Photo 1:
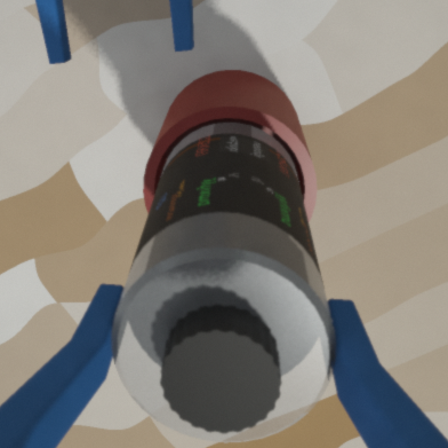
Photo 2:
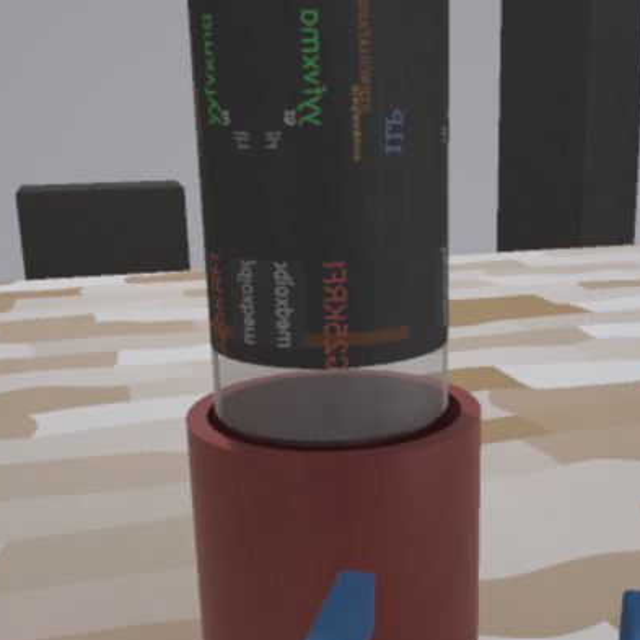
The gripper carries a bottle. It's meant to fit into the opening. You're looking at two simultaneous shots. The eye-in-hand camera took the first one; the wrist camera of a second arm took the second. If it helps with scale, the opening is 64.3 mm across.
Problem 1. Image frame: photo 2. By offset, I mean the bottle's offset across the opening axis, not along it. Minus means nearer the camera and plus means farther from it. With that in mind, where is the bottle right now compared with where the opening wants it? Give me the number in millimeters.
-1.7 mm
